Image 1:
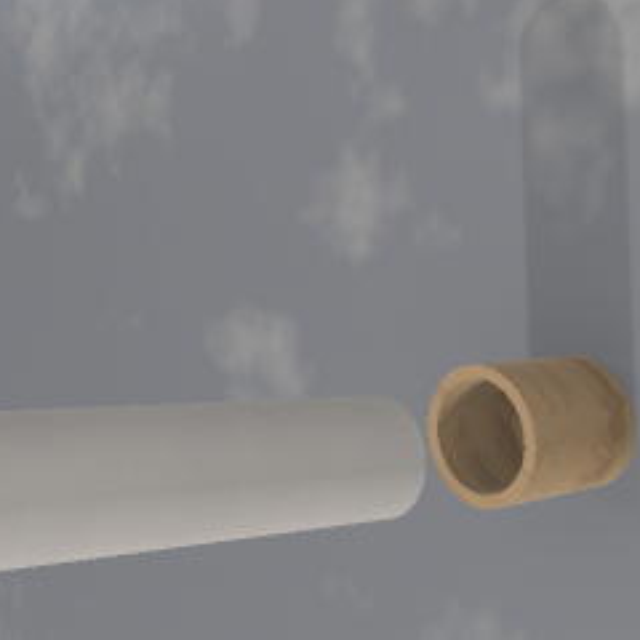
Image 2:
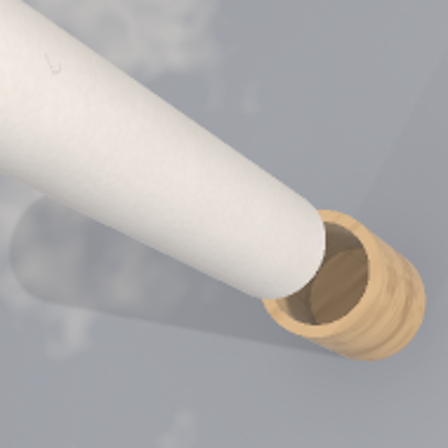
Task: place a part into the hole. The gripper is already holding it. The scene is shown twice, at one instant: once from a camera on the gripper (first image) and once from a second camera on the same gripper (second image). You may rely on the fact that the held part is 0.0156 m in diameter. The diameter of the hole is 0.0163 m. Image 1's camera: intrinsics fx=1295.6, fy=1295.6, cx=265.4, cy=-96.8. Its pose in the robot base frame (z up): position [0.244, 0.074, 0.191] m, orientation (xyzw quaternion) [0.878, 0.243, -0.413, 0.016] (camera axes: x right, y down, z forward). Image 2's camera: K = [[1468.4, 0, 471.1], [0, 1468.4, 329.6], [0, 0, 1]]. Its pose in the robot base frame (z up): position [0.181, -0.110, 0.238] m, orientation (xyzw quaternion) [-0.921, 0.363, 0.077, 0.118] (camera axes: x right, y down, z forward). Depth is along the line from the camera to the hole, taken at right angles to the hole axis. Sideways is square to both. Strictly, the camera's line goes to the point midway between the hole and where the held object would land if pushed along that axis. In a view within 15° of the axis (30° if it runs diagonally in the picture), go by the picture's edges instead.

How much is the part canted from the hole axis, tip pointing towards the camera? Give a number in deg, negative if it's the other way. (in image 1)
-1.3
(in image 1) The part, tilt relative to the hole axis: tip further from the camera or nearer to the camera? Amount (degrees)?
1.3° further
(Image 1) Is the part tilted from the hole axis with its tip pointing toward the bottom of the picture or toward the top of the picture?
down
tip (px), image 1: (382, 456)
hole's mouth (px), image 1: (479, 435)
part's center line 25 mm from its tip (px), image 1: (249, 467)
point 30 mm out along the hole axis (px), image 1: (339, 457)
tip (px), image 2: (273, 244)
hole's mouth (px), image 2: (318, 273)
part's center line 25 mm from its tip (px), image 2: (193, 197)
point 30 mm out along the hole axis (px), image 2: (246, 229)
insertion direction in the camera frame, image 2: [0.23, 0.16, 0.96]
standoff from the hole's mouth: 21.4 mm
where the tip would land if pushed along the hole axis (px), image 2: (323, 274)
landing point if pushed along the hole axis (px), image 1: (478, 440)
